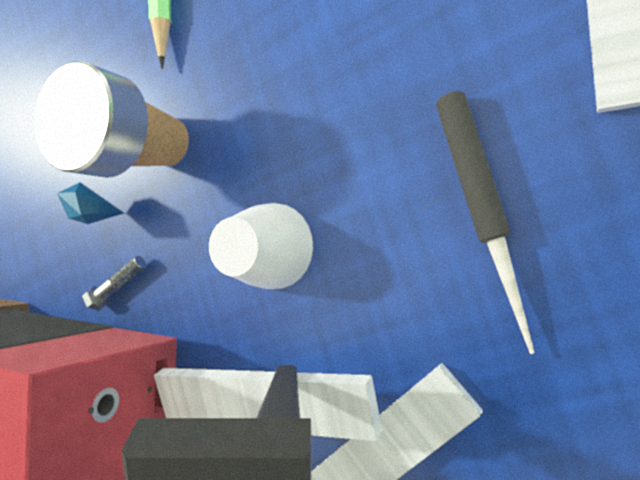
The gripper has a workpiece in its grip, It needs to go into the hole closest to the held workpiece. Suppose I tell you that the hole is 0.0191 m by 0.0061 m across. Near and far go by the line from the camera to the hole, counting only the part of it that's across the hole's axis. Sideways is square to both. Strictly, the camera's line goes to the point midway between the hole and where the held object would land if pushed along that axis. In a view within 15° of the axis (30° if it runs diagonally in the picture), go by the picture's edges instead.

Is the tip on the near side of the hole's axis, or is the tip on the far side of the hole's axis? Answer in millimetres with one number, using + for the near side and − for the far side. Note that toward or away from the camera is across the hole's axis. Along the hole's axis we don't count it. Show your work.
Tip at [165, 394], hole at [160, 385]
Gap along the axis ≈ 5.3 mm
Pushed straight in, it lands at [153, 392]
Its miss has a component of 4.7 px to the near side
Scale that way ≈ 1.83 px/mm
Offset = 4.7 / 1.83 = 2.6 mm
=> 2.6
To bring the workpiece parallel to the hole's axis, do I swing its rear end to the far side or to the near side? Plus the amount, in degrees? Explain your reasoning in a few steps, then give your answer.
Tip at [165, 394]
50 mm back along its center line: [286, 402]
If it were straight, that would be at [288, 422]
The difference has a component of 4.7 px to the near side
At about 1.42 px/mm, that's 4.7 / 1.42 = 3.3 mm
Its rear end leans asin(3.3 / 50) = 4° that way, so its tip points to the far side
=> far side, 4°
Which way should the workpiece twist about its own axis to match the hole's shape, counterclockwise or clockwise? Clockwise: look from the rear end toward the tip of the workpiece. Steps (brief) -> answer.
Across its tip, its midline runs from [158, 371] to [171, 417]
Matched to the hole, that would run from [163, 369] to [166, 420]
So it's rolled about 16° counterclockwise
=> clockwise
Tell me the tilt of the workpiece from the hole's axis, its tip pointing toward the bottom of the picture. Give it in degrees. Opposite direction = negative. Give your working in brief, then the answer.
Tip at [165, 394]
50 mm back along its center line: [286, 402]
If it were straight, that would be at [288, 422]
The difference has a component of 19.4 px toward the top of the picture
At about 3.38 px/mm, that's 19.4 / 3.38 = 5.7 mm
Its rear end leans asin(5.7 / 50) = 7° that way, so its tip points toward the bottom of the picture
=> 7
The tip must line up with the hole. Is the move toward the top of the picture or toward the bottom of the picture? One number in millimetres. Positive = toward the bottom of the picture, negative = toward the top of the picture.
-2.8
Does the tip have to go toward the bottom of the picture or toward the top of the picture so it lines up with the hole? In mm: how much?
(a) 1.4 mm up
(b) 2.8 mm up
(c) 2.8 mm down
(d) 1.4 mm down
b
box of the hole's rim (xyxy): [153, 357, 167, 413]
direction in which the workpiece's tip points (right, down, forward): [-0.89, 0.09, 0.44]
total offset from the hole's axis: 3.8 mm
